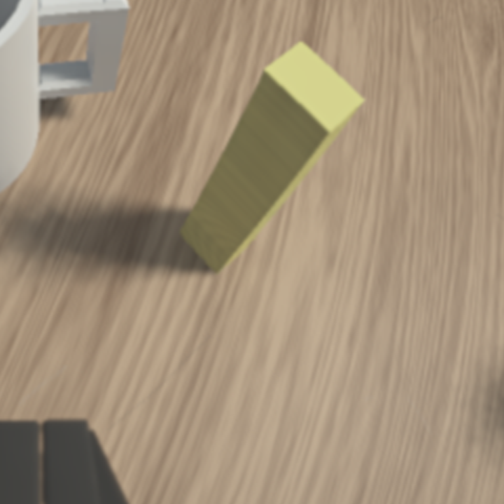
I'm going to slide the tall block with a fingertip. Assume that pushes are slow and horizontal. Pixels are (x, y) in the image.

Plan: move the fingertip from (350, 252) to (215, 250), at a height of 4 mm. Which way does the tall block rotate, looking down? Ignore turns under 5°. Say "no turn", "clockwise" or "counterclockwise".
clockwise
